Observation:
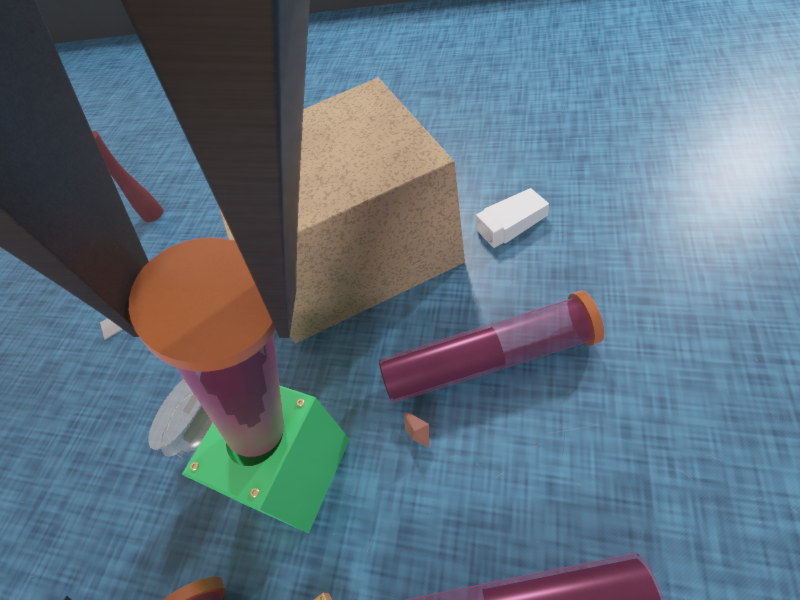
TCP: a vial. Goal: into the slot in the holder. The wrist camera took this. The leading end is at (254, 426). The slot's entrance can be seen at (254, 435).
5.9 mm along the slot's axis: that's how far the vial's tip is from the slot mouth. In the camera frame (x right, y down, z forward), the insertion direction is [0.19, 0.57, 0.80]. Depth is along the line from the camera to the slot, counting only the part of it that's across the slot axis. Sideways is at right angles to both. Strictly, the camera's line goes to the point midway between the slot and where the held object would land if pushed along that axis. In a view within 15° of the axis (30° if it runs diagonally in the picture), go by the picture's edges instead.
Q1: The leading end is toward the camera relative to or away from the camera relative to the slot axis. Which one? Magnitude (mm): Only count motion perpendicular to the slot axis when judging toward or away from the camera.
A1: Toward, 0.5 mm
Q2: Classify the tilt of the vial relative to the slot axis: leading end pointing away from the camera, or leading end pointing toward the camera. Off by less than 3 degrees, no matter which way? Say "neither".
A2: Away
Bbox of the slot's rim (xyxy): [226, 406, 283, 466]
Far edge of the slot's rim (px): (235, 419)
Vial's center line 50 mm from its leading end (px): (243, 397)
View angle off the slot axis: 33 degrees
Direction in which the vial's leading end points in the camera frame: [-0.18, 0.48, 0.86]
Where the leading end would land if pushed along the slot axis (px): (259, 430)
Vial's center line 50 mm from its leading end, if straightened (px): (201, 384)
